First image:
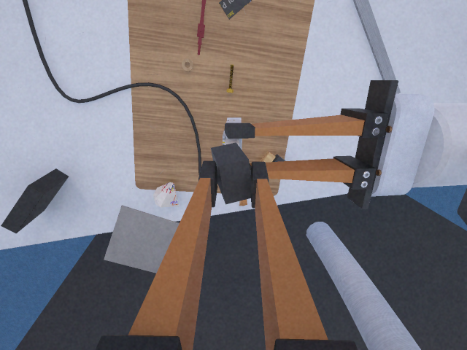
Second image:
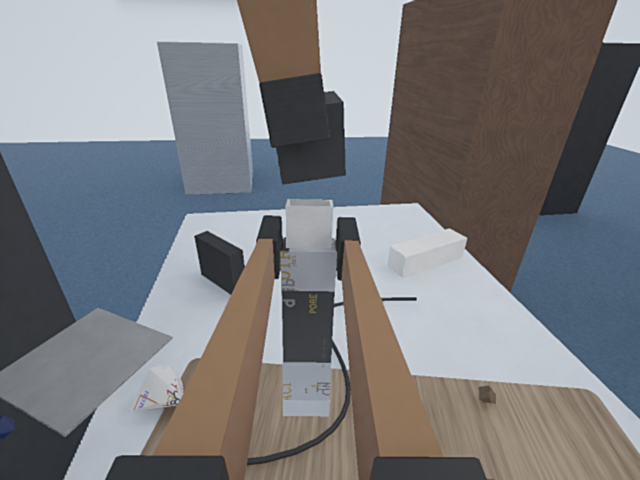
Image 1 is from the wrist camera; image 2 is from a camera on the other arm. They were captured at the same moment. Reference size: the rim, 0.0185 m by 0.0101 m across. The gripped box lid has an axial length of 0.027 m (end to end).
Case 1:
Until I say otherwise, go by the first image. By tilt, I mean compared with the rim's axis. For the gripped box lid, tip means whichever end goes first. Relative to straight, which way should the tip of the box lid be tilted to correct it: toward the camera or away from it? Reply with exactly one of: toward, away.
away
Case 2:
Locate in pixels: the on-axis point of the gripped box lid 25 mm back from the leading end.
(235, 180)
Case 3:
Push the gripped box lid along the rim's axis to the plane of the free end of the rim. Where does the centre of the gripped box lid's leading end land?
(227, 157)
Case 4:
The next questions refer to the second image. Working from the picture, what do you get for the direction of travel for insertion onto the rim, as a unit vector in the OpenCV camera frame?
[-0.03, 0.92, 0.38]
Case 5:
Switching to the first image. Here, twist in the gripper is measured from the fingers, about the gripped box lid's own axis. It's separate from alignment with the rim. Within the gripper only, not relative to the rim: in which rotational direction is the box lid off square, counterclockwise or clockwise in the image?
Counterclockwise
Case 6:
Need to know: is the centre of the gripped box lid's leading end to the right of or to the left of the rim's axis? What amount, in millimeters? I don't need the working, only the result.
left, 3.2 mm
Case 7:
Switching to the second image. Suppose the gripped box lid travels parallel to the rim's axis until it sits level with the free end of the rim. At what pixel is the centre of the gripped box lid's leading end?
(310, 200)
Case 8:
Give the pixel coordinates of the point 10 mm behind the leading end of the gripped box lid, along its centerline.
(308, 147)
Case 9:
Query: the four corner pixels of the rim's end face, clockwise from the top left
(287, 198), (332, 199), (333, 207), (285, 206)
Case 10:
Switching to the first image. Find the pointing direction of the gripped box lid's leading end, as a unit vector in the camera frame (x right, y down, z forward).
[-0.24, -0.44, 0.86]
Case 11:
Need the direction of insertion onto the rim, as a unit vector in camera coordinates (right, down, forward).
[0.02, -0.36, 0.93]
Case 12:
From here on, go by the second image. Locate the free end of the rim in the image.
(309, 202)
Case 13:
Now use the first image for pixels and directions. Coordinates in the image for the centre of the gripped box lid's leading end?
(226, 162)
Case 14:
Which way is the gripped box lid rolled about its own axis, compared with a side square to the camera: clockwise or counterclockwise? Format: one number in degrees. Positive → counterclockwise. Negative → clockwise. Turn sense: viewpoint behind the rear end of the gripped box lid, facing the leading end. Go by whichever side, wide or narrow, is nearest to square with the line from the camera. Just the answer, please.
-17
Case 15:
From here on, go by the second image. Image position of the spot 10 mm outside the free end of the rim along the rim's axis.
(310, 178)
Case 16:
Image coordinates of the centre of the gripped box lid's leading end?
(311, 171)
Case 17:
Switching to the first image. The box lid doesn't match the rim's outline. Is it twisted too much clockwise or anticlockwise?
anticlockwise
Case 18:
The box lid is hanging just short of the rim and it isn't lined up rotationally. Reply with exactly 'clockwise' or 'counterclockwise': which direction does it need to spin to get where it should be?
clockwise
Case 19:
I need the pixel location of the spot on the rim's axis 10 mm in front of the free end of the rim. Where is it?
(231, 162)
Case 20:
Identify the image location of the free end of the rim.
(231, 157)
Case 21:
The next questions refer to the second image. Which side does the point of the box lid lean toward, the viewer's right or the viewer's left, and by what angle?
The viewer's right, 6°
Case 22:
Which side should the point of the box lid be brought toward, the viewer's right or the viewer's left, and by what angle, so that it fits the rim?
The viewer's left, 6°
